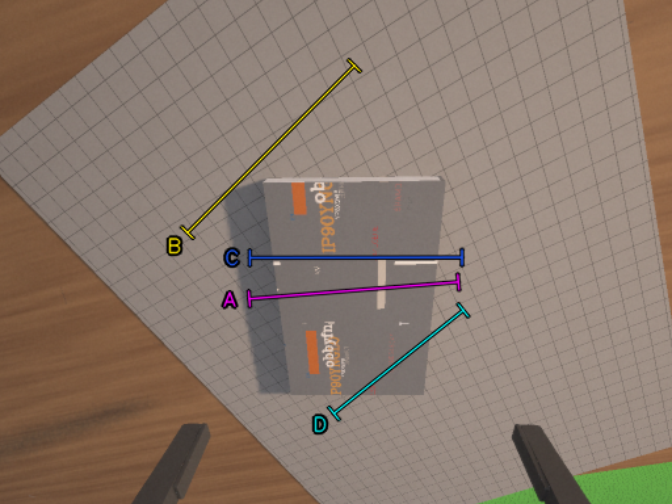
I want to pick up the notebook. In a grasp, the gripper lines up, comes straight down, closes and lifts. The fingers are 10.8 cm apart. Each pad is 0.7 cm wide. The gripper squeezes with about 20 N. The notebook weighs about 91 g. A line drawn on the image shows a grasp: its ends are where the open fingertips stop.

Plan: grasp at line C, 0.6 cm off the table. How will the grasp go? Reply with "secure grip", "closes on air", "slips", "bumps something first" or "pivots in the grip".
secure grip
